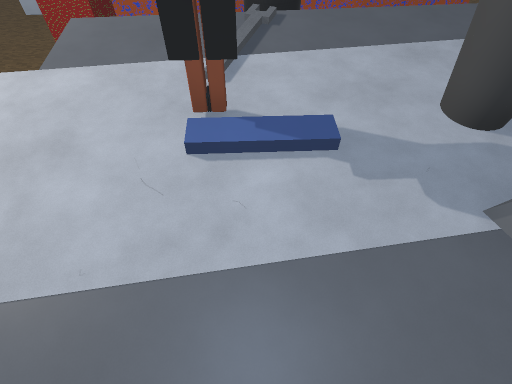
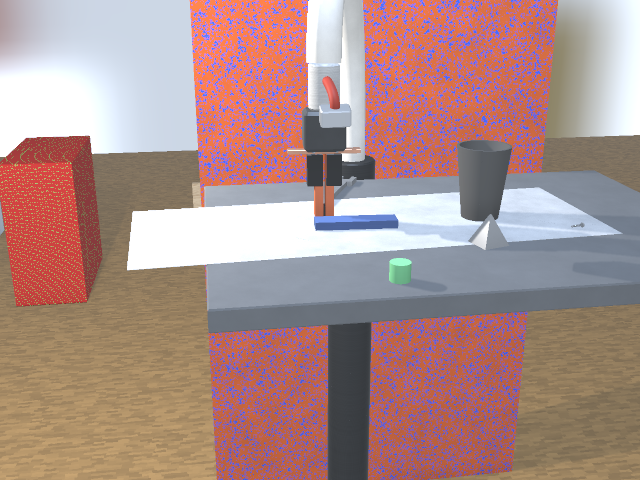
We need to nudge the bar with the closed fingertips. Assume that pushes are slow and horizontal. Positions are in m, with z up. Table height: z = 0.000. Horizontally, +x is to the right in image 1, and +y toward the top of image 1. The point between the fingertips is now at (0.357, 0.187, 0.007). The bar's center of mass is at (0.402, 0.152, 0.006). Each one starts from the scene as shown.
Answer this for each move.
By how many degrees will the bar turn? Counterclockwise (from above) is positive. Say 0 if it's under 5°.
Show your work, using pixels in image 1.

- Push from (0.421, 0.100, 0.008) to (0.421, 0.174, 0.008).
Center of mass: (261, 133)
Path: (289, 180) to (283, 116)
Looking along the push, its line passes 0.019 m right of the center of mass.
Pushing on the right turns it counterclockwise.
Answer: 37

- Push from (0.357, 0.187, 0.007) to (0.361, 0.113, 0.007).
Center of mass: (261, 133)
Path: (210, 106) to (205, 167)
Looking along the push, its line passes 0.043 m right of the center of mass.
Pushing on the right turns it counterclockwise.
Answer: 46

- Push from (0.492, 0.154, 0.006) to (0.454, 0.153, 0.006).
Center of mass: (261, 133)
Path: (371, 133) to (325, 133)
The line of the push goes through the center of mass.
That leaves almost no lever to turn it.
Answer: 0

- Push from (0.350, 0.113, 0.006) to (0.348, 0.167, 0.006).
Center of mass: (261, 133)
Path: (192, 167) to (197, 121)
Looking along the push, its line passes 0.054 m left of the center of mass.
Pushing on the left turns it clockwise.
Answer: -31

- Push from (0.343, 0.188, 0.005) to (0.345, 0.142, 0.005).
Center of mass: (261, 133)
Path: (194, 107) to (190, 142)
Looking along the push, its line passes 0.058 m right of the center of mass.
Pushing on the right turns it counterclockwise.
Answer: 23

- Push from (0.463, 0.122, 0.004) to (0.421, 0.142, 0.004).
Center of mass: (261, 133)
Path: (342, 162) to (285, 143)
The line of the push goes through the center of mass.
The fingertip meets that side 61° from head-on, so it slides along it, and the force ends up right of the center of mass.
That turns it counterclockwise.
Answer: 9
